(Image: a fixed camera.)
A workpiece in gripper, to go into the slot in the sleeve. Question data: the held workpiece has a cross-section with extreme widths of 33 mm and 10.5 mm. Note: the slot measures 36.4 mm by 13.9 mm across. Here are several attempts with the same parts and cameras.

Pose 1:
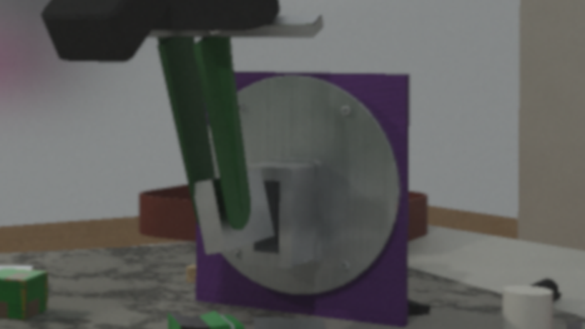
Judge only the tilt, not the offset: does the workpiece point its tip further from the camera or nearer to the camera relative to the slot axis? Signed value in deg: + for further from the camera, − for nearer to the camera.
-2
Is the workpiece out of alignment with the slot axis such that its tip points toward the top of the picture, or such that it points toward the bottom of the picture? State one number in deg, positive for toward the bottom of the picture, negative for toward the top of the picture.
-1
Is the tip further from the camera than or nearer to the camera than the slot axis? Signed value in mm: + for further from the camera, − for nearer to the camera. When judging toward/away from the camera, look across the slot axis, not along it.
-3
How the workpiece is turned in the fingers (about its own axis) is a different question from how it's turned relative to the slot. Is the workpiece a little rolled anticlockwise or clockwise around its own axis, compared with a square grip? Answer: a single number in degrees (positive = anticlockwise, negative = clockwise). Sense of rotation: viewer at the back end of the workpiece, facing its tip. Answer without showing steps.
13
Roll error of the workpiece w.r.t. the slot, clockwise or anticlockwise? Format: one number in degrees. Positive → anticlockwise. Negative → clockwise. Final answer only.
13
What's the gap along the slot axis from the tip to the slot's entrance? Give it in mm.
12 mm

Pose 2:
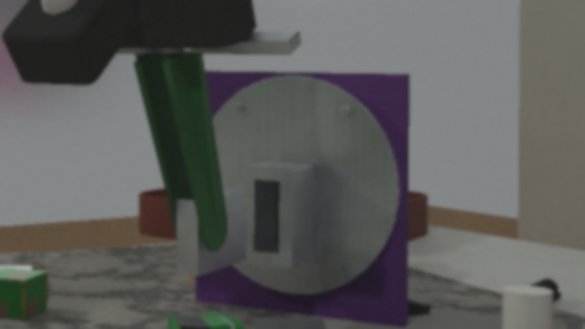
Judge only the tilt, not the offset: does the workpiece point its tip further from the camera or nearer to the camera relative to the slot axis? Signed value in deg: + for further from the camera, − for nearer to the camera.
0
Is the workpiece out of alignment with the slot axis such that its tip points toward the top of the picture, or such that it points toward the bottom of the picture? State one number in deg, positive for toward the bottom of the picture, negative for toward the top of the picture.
0
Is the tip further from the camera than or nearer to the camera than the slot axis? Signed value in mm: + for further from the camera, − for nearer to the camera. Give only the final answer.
0
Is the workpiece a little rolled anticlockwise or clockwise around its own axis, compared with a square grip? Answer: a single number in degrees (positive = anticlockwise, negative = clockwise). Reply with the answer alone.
0
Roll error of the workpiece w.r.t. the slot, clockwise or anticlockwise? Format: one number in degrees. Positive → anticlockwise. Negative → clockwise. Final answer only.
0
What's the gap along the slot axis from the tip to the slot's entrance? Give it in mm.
34 mm

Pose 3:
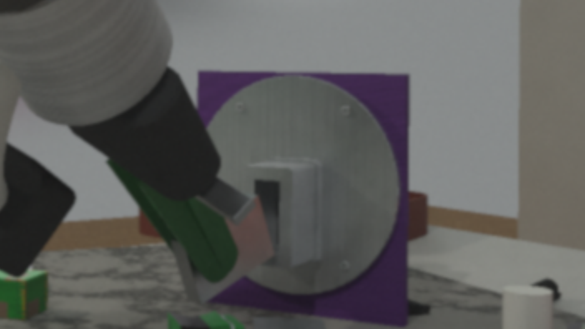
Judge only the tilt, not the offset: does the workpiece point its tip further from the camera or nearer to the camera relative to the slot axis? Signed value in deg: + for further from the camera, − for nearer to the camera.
-29
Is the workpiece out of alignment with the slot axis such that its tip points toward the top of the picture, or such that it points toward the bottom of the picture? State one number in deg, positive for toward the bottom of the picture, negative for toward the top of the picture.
-15
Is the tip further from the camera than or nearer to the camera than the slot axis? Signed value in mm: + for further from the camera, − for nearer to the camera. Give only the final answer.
1
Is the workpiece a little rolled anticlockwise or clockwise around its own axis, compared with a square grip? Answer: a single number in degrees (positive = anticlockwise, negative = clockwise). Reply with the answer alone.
21
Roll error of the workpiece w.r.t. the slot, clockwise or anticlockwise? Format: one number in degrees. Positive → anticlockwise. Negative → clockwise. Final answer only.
2
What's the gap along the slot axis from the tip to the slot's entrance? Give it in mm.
8 mm

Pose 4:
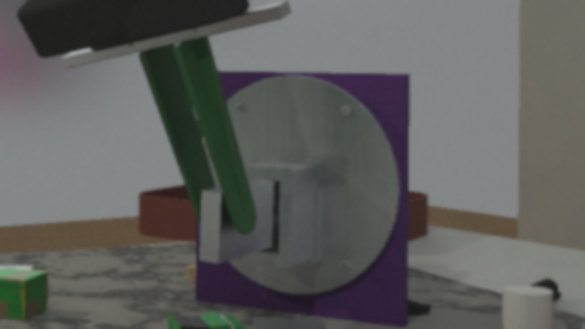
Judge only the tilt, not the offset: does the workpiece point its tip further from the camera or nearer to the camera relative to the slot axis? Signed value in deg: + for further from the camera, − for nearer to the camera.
-5
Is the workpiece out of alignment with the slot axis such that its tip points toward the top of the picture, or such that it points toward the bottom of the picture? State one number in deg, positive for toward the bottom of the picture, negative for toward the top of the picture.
0
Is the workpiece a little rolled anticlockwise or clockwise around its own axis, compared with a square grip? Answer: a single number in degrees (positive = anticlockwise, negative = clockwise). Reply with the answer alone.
-14
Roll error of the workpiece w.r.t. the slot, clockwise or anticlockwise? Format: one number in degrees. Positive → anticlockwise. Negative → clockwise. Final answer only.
-3
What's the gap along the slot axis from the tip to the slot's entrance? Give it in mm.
4 mm

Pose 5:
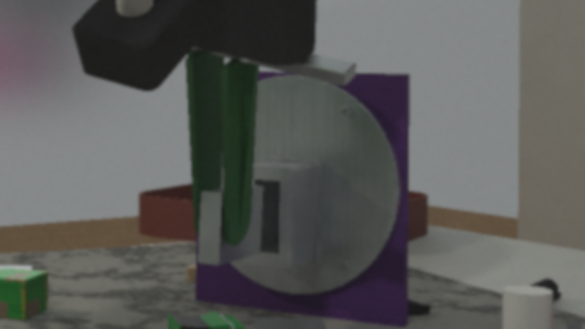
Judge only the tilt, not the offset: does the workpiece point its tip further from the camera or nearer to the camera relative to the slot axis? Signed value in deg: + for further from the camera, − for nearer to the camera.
3
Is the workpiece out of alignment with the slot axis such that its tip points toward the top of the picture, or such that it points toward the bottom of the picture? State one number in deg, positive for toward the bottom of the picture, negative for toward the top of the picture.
1
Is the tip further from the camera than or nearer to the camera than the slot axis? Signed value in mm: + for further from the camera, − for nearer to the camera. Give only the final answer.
2
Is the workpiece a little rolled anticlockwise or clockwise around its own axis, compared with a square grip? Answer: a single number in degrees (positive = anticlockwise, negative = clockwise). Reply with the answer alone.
10
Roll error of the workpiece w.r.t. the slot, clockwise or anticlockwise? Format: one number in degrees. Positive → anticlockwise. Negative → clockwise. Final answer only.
-2
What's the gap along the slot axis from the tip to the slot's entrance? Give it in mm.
12 mm

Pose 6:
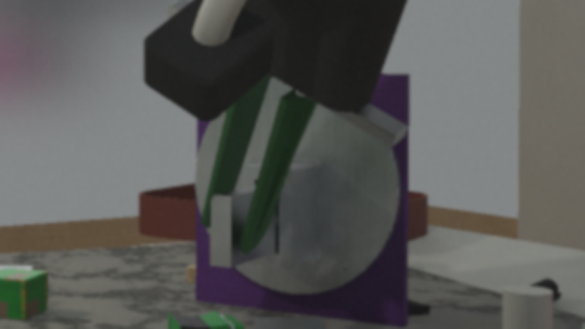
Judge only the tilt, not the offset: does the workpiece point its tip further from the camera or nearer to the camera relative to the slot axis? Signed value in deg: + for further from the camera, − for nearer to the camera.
0
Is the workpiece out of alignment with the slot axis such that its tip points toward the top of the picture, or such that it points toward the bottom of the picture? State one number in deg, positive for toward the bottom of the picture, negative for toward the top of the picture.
0
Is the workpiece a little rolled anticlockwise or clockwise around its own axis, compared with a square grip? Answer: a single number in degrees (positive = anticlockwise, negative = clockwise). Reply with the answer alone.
28
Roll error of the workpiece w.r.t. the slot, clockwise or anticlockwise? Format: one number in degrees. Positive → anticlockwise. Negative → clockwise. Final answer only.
0
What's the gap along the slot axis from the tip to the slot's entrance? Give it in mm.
1 mm

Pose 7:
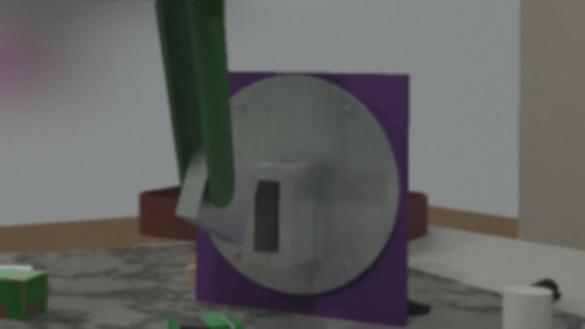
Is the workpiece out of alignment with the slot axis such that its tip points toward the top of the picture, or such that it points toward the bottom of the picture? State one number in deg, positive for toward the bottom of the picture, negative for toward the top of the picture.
20
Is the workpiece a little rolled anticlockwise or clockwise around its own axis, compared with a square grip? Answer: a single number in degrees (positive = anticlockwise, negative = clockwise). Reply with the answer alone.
-6
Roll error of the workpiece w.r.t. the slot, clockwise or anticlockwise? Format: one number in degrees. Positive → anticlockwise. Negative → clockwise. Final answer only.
-5
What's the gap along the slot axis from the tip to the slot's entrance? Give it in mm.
30 mm

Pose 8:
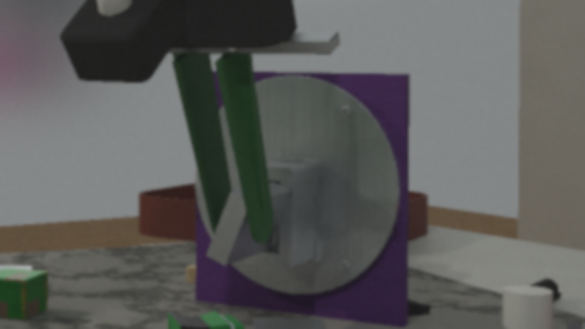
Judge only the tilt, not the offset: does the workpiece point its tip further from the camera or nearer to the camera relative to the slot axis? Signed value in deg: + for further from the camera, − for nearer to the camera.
1
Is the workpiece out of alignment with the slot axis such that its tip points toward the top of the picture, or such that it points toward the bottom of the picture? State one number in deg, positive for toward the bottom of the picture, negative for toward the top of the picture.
-1
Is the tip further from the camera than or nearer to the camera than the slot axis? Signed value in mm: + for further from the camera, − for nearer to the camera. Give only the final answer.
-3
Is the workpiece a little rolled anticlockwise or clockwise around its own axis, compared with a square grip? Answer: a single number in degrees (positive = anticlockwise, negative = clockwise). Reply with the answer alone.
-22
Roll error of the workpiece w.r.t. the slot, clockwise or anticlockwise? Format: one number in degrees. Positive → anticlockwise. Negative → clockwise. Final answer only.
-22
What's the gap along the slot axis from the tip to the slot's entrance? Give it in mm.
1 mm
